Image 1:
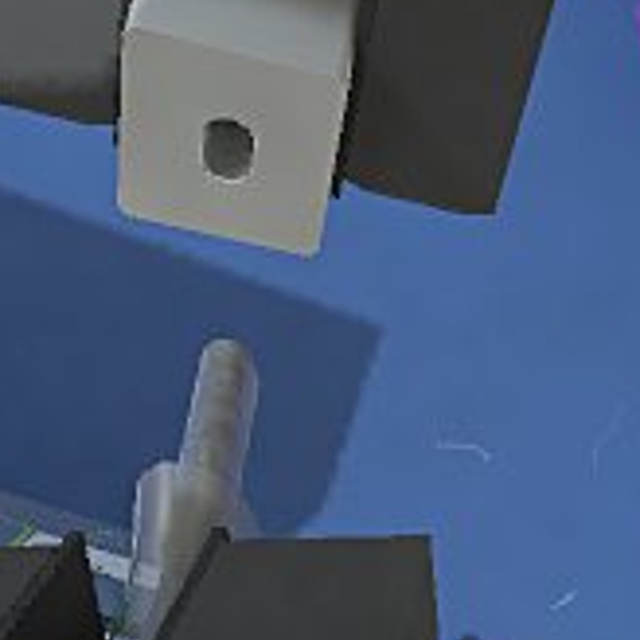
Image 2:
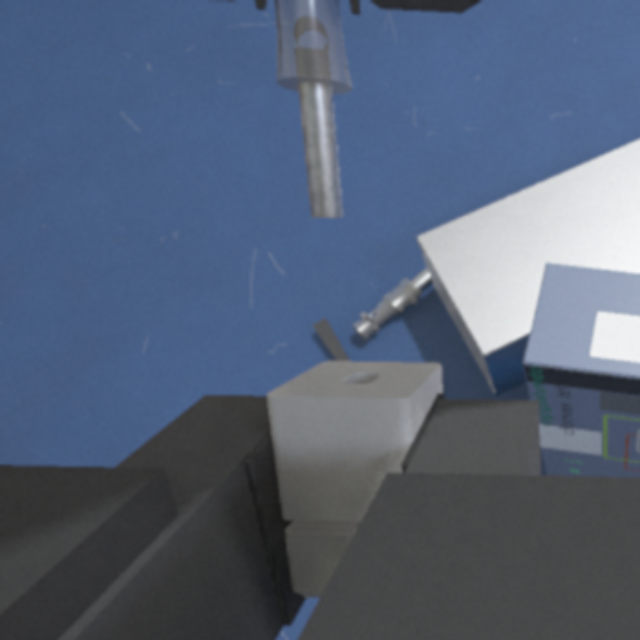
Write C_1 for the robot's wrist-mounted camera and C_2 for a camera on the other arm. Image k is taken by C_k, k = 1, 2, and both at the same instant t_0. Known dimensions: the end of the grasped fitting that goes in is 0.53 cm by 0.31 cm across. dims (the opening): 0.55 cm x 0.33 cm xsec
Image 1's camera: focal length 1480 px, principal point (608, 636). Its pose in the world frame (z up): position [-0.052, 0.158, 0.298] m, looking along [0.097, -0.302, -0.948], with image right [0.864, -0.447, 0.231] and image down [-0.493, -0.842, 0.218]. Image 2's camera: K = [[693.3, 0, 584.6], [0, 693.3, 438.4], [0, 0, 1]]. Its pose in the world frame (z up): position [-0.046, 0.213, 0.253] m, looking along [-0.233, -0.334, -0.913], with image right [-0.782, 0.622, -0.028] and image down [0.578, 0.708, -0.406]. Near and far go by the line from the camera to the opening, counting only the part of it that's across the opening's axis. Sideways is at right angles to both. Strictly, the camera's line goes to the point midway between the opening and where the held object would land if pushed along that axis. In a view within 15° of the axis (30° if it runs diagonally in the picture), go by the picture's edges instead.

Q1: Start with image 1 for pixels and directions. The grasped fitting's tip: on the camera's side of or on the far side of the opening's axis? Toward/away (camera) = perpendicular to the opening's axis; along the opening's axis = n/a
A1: Far side

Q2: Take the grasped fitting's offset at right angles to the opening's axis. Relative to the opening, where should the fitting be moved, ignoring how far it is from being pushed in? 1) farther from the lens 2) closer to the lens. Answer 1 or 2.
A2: 2

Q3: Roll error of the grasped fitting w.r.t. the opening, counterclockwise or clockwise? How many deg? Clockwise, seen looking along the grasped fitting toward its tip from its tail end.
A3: Counterclockwise, 18 degrees

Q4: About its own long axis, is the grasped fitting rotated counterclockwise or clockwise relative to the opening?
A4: Counterclockwise

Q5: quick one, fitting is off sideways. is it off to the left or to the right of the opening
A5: to the right

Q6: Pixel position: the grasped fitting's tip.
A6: (232, 366)

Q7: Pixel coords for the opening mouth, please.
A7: (227, 150)

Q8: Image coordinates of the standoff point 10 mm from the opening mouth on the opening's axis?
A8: (205, 253)

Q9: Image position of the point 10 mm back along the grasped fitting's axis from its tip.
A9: (207, 487)

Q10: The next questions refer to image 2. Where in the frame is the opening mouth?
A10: (361, 378)

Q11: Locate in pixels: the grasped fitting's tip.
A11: (327, 217)

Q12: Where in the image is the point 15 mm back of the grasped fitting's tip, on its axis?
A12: (312, 60)

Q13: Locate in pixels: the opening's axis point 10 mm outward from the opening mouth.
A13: (353, 287)

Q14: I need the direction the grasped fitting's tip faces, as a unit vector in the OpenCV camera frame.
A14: [-0.02, 0.95, 0.32]

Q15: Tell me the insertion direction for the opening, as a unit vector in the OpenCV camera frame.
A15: [-0.02, 0.95, 0.32]

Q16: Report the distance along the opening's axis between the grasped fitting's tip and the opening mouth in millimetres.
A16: 17.0 mm

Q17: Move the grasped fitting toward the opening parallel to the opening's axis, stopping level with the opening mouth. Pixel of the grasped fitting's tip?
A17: (342, 372)

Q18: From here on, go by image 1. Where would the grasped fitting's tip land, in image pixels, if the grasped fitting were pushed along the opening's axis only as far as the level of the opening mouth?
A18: (267, 185)

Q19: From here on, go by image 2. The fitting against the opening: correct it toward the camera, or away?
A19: toward the camera

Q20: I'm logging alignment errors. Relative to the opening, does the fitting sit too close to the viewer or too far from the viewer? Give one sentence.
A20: It sits too far from the viewer.
